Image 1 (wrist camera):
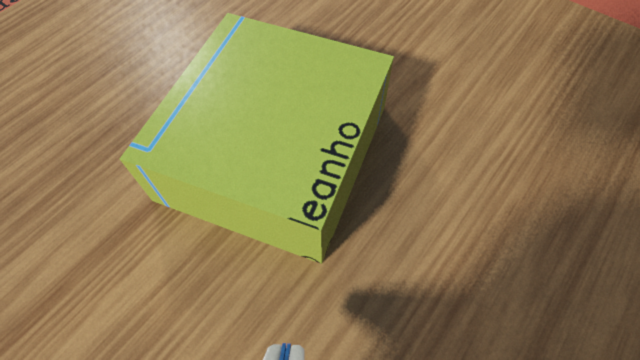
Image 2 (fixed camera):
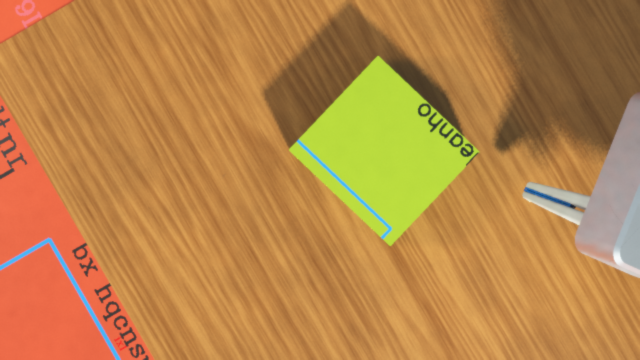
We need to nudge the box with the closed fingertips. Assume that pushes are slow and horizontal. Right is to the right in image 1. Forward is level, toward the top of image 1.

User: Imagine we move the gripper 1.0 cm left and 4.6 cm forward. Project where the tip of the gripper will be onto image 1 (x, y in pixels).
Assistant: [258, 184]

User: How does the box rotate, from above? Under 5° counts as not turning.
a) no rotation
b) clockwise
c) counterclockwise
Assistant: a
